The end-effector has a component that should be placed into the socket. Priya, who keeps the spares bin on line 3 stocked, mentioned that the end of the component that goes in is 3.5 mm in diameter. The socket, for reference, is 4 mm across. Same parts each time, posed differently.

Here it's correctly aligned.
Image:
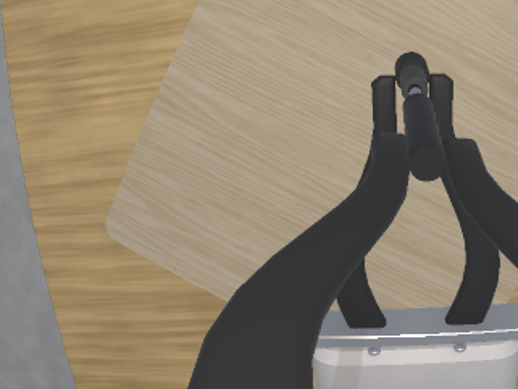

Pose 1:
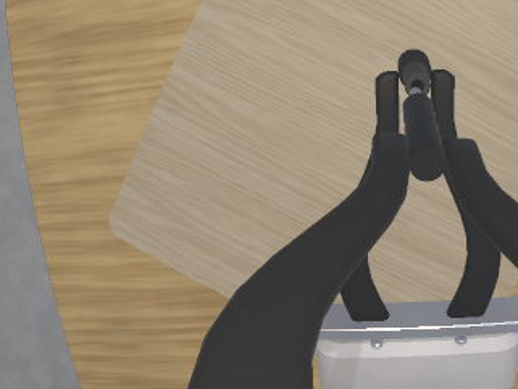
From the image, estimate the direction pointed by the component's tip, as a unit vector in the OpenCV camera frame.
[0.01, -0.31, 0.95]

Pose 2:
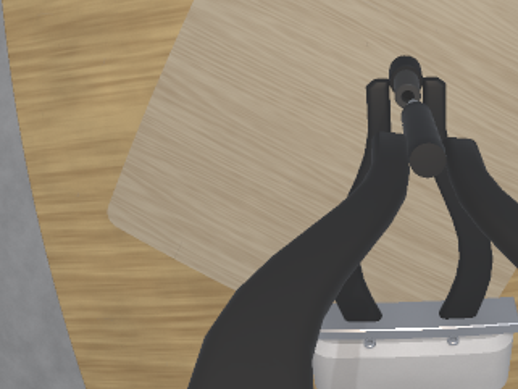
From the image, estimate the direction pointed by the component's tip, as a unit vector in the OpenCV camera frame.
[0.00, -0.23, 0.97]

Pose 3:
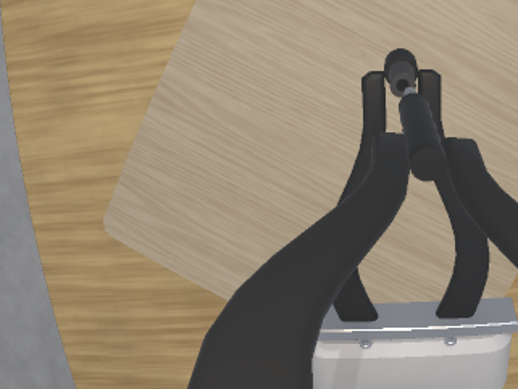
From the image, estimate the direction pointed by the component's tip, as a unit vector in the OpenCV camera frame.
[-0.02, -0.31, 0.95]

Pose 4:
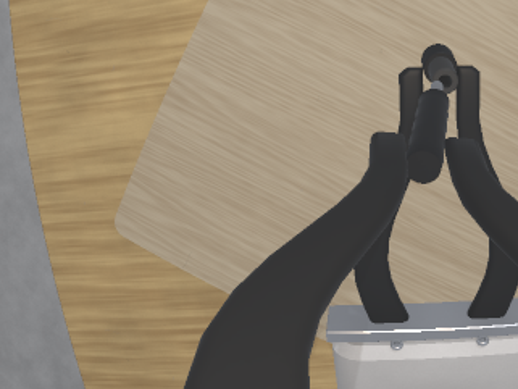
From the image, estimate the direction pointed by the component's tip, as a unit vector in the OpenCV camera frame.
[0.14, -0.36, 0.92]

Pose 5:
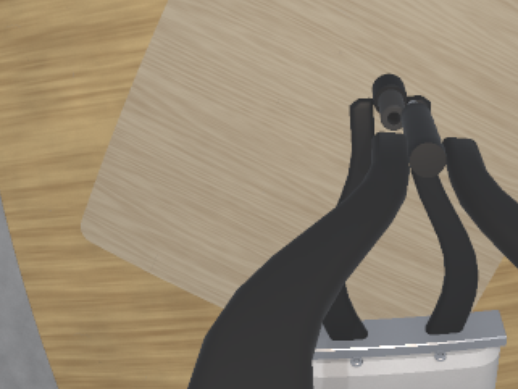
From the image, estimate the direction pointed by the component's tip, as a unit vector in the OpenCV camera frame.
[-0.01, -0.22, 0.98]

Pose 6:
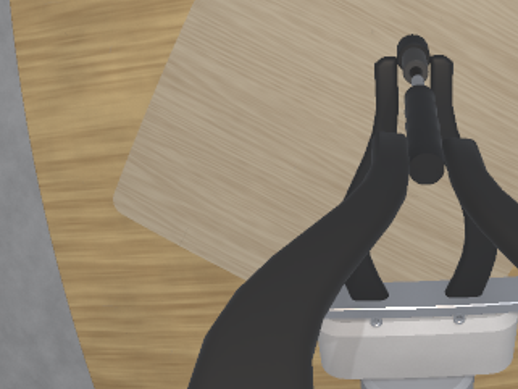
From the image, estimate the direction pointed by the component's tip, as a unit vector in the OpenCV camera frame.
[0.02, -0.40, 0.92]

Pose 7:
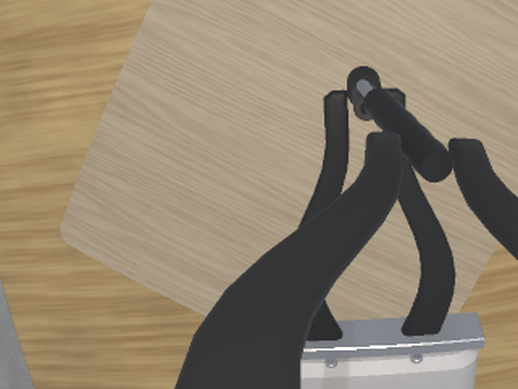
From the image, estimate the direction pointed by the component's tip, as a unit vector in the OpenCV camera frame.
[-0.33, -0.36, 0.87]
